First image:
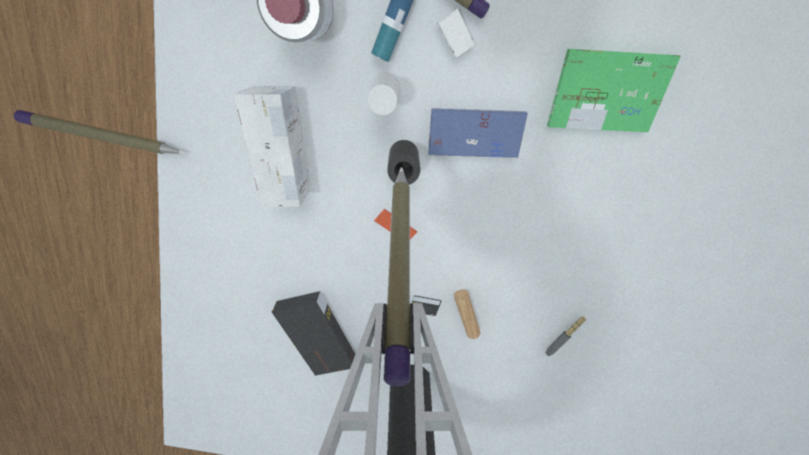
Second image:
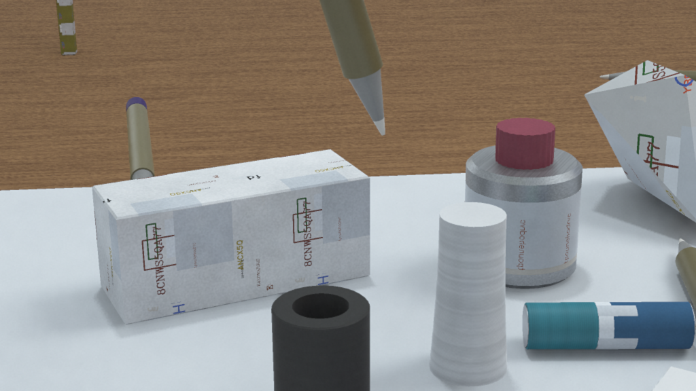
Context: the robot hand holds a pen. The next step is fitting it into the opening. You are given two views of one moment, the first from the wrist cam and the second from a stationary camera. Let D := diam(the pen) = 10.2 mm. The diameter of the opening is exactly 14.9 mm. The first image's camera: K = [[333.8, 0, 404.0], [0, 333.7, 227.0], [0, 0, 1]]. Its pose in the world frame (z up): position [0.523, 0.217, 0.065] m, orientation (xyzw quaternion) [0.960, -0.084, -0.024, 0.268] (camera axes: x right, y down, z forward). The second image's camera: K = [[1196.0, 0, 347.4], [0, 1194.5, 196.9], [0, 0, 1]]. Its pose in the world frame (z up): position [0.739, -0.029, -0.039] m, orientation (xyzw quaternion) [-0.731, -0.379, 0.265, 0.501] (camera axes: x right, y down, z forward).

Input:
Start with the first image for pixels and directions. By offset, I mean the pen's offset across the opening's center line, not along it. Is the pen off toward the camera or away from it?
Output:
toward
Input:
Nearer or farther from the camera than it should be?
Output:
nearer
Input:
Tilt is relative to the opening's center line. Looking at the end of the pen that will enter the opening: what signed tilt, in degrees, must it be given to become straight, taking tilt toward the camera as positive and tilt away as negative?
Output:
-17°
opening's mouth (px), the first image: [403, 170]
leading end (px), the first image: [401, 168]
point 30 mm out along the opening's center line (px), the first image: [403, 186]
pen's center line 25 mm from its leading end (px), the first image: [401, 195]
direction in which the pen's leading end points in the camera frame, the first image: [0.01, -0.75, 0.66]
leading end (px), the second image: [383, 134]
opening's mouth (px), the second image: [320, 305]
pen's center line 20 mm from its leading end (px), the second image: [361, 63]
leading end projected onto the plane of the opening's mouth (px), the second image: [382, 290]
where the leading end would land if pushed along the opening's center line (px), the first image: [402, 146]
